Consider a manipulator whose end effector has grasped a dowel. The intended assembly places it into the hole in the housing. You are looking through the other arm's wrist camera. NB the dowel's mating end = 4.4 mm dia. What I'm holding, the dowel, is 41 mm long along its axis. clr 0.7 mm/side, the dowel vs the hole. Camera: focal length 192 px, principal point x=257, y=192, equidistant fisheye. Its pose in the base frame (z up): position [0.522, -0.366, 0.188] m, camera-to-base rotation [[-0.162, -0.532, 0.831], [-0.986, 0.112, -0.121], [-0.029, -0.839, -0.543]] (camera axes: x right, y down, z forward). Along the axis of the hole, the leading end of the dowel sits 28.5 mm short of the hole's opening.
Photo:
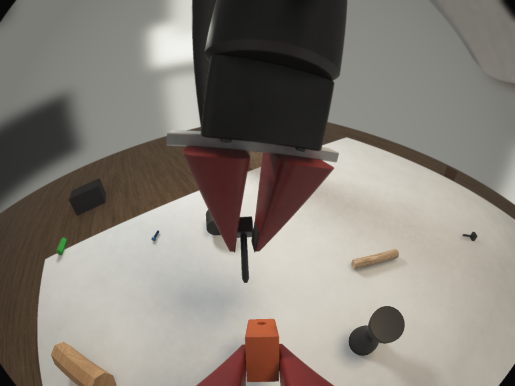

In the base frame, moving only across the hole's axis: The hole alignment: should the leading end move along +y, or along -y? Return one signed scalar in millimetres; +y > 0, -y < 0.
-9.4
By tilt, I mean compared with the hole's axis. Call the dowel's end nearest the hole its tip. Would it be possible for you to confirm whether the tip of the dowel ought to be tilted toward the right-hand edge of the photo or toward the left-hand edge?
It ought to be tilted toward the left-hand edge.
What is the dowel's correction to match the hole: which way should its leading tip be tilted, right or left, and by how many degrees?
Left, 2 degrees
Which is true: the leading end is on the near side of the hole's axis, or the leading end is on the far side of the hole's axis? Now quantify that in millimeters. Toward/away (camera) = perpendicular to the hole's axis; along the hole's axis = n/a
4.6 mm to the near side
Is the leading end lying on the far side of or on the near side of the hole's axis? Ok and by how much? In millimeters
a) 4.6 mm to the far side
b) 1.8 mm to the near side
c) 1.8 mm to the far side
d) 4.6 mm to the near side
d
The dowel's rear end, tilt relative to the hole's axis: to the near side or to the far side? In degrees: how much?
12° to the far side
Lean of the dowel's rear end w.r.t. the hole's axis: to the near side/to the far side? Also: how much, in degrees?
12° to the far side
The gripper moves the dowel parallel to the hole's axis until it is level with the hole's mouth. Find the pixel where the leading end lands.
x=246, y=326
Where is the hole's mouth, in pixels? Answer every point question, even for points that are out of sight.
x=261, y=323
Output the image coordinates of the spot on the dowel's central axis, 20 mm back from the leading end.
x=244, y=251
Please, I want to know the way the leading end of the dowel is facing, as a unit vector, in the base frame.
[-0.89, 0.09, -0.45]
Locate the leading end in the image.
x=245, y=282
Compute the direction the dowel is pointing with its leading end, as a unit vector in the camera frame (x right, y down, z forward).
[0.06, 0.86, -0.51]
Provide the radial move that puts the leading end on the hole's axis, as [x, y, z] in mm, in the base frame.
[1.7, -9.4, -3.9]
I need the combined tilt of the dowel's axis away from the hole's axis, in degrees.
12
